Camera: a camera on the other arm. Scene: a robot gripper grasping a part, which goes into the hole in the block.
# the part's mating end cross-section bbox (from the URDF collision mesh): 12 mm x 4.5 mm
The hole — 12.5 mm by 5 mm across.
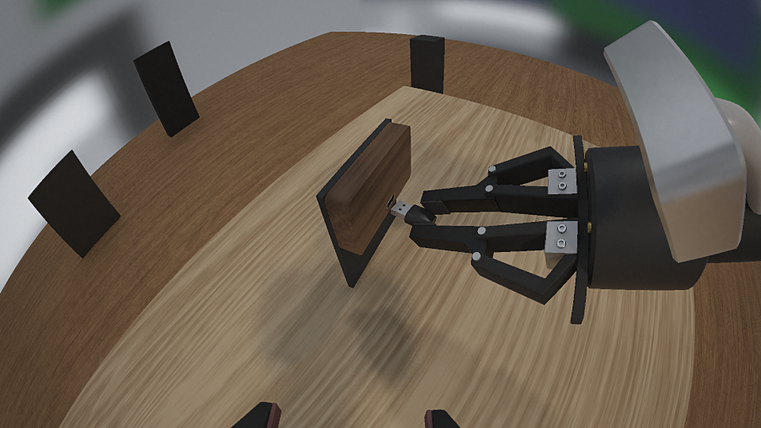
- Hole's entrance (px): (390, 201)
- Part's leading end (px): (394, 206)
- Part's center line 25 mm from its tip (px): (426, 220)
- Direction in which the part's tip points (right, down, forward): [-0.84, -0.38, 0.39]
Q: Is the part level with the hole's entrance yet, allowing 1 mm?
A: No
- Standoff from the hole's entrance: 10.5 mm
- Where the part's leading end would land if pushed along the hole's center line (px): (381, 202)
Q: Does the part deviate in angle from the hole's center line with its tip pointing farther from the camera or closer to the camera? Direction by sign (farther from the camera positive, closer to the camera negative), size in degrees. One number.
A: 3
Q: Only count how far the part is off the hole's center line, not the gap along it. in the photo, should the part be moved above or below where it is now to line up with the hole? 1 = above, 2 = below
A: 1
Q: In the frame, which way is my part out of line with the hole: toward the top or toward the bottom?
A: bottom
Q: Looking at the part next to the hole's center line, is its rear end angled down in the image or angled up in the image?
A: Down
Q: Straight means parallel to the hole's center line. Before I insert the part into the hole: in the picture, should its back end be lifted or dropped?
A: Lifted
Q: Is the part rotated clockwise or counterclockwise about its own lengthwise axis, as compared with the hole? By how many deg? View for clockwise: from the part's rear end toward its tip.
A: Hard to tell from this view: probably between 16° clockwise and 12° counterclockwise. A closer look or another angle would help.
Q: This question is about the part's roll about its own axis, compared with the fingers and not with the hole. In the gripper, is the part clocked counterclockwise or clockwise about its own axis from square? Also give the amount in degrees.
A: Hard to tell from this view: probably between 38° clockwise and 10° clockwise. A closer look or another angle would help.
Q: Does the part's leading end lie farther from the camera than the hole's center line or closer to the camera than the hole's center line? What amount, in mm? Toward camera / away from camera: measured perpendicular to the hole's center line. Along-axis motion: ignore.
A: Hard to tell from this view: probably between 20.0 mm closer and 9.0 mm closer. A closer look or another angle would help.
